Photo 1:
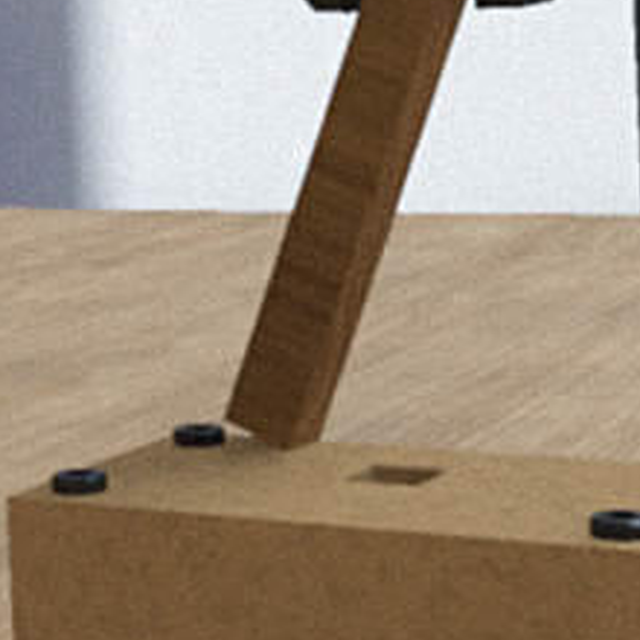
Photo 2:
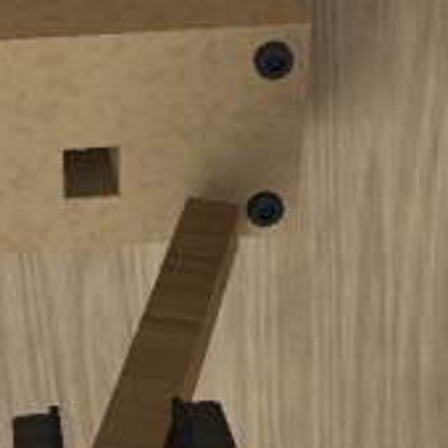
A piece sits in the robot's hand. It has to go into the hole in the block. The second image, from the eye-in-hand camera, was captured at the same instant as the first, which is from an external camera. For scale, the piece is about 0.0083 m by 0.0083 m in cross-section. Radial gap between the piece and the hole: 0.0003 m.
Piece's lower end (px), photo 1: [271, 430]
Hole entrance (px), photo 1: [394, 474]
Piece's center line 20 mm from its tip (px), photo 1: [326, 263]
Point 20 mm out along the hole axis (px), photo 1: [385, 281]
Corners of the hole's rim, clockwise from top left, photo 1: [337, 479], [372, 463], [449, 468], [415, 485]
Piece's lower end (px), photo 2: [212, 222]
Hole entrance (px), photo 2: [92, 173]
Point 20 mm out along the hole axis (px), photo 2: [108, 246]
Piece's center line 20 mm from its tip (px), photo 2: [186, 298]
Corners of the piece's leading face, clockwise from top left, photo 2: [187, 196], [240, 204], [237, 248], [186, 240]
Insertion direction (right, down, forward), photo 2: [-0.09, -0.43, 0.90]
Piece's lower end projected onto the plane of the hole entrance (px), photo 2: [210, 216]
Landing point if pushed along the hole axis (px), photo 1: [272, 446]

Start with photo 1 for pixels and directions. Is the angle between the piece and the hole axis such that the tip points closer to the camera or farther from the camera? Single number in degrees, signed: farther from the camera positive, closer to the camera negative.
9

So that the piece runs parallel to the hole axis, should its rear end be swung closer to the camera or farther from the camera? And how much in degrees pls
9° farther

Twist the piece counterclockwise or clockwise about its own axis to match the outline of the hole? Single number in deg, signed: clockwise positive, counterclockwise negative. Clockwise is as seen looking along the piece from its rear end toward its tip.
0

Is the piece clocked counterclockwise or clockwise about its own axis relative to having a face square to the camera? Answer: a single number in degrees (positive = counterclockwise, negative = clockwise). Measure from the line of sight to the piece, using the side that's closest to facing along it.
-22

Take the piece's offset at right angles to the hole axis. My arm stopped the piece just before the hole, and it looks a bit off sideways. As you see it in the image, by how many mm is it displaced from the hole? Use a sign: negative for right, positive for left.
+12.8 mm

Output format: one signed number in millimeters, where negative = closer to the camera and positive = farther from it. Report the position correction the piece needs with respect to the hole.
-16.5

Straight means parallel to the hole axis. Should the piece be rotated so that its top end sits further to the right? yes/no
no
